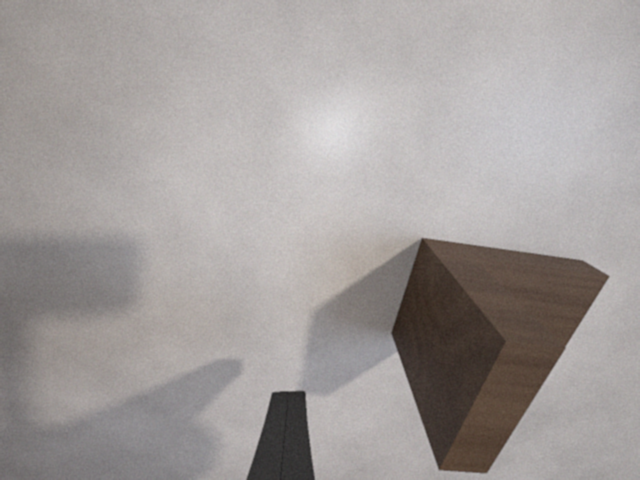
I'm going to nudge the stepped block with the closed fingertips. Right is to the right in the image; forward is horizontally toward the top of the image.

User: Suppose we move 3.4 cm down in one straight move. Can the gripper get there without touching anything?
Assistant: Yes.

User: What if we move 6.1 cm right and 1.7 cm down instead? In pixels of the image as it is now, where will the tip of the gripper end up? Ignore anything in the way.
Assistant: (435, 359)
